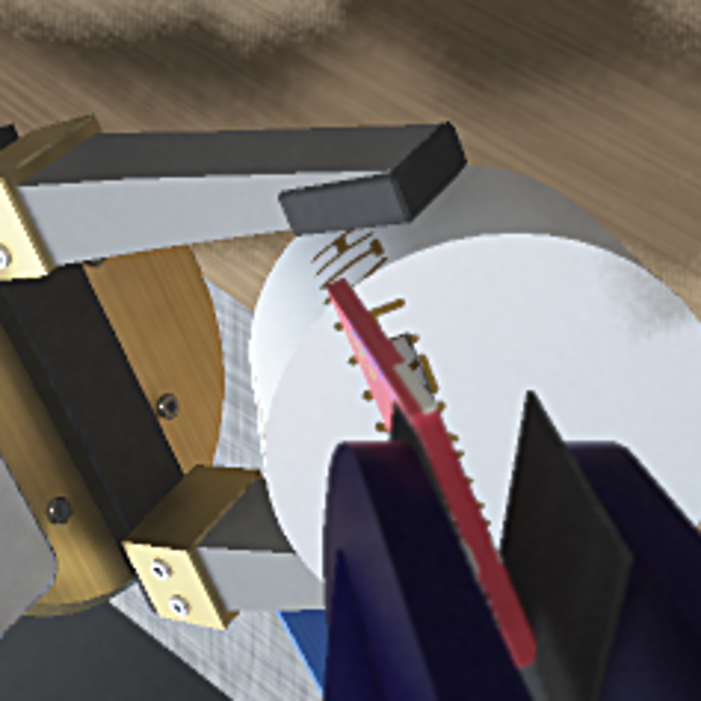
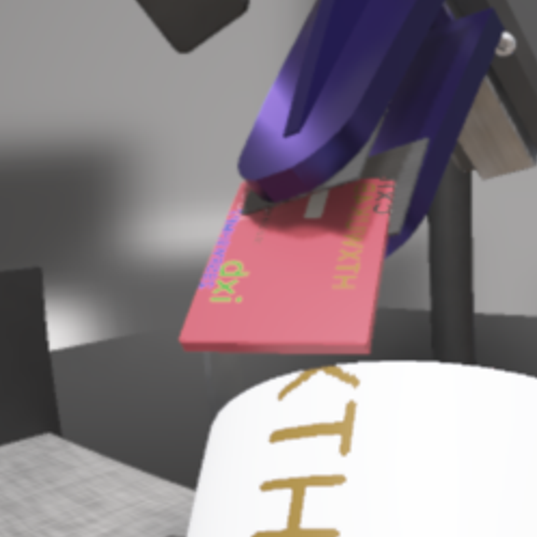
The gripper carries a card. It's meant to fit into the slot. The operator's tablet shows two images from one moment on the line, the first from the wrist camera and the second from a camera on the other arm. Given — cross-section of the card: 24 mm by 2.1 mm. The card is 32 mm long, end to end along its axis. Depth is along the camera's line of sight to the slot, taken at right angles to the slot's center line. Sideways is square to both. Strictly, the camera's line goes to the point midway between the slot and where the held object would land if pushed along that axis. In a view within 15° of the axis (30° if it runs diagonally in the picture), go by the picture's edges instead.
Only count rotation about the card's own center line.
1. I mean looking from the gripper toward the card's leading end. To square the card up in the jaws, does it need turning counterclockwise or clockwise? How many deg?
25 degrees clockwise

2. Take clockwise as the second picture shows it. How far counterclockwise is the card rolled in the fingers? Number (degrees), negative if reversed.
-25

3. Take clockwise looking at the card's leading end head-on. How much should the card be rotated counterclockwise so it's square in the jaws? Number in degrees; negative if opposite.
25

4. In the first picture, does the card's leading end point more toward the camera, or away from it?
Away

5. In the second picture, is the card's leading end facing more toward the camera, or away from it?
Toward
